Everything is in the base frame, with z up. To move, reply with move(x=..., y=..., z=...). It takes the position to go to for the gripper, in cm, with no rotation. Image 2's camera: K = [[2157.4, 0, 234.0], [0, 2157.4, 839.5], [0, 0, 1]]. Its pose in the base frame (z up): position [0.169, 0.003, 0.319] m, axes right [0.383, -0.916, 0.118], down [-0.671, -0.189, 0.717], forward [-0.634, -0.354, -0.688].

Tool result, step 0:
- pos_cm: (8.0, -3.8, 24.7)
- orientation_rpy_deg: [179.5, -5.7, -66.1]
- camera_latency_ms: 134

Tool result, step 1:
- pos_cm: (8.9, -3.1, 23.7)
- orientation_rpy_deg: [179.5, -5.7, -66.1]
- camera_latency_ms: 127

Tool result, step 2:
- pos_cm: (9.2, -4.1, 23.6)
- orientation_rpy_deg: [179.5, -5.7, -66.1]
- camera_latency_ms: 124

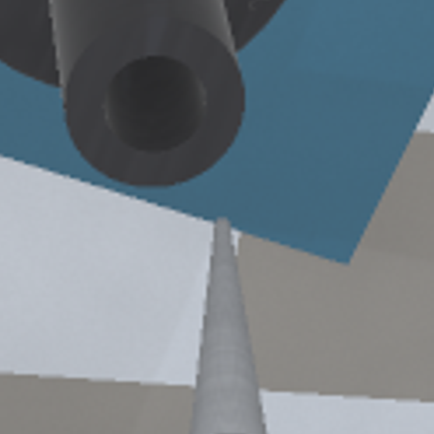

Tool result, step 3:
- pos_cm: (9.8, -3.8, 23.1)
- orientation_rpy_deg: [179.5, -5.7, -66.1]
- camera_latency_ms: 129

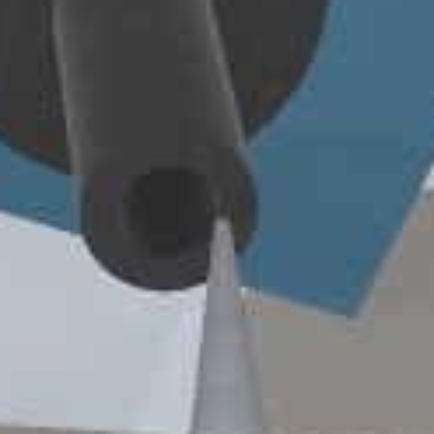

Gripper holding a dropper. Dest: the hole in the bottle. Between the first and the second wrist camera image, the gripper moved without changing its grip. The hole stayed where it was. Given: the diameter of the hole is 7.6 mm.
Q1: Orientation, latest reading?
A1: [179.5, -5.7, -66.1]
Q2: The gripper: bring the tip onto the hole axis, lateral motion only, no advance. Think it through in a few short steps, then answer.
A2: Now at (9.8, -3.8, 23.1)
Move by (-0.1, 0.4, 0.0)
x: 9.8 - 0.1 = 9.7
y: -3.8 + 0.4 = -3.4
z: 23.1 + 0.0 = 23.1
Answer: move(x=9.7, y=-3.4, z=23.1)
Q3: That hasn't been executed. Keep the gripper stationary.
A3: move(x=9.8, y=-3.8, z=23.1)
